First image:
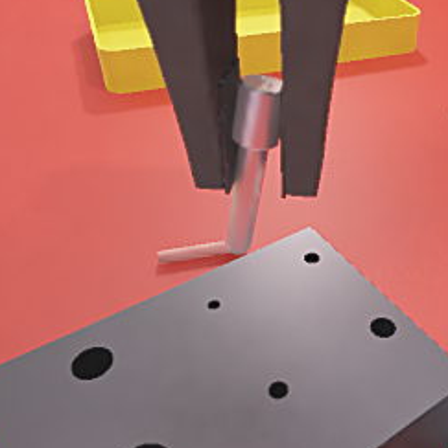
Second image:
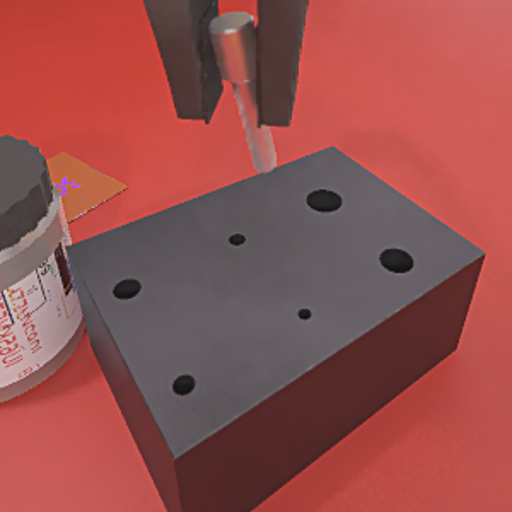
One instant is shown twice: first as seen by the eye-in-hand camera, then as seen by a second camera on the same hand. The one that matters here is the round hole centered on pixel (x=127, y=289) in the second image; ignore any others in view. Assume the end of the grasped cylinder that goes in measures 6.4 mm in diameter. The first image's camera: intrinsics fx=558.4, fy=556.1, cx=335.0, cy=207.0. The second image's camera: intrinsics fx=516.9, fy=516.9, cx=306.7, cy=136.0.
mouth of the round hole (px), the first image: (382, 327)
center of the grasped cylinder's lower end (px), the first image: (236, 251)
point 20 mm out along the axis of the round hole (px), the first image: (389, 279)
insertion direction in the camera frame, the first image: [-0.04, 0.79, 0.62]
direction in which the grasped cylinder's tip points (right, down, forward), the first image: [-0.22, 0.83, 0.51]
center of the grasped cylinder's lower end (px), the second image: (266, 169)
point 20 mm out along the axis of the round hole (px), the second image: (117, 235)
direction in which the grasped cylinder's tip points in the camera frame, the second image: [0.14, 0.79, 0.60]
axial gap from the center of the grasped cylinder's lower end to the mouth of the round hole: 37.0 mm
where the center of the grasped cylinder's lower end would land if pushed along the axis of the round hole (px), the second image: (266, 270)
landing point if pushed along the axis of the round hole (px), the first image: (246, 348)
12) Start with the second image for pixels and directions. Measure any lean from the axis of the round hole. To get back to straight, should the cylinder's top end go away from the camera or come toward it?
Away
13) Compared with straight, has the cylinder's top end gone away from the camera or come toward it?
Toward
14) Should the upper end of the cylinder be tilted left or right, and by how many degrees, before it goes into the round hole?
Right, 12 degrees
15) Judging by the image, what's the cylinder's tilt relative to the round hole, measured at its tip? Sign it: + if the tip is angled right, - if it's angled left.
12°
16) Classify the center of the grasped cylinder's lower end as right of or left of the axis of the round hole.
right
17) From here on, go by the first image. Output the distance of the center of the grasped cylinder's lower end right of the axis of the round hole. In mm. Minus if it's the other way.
-39.0
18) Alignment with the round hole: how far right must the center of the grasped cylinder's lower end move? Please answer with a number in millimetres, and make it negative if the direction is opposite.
39.0
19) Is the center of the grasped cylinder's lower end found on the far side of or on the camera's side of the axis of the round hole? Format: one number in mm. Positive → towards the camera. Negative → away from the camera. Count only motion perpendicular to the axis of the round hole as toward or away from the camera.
8.5
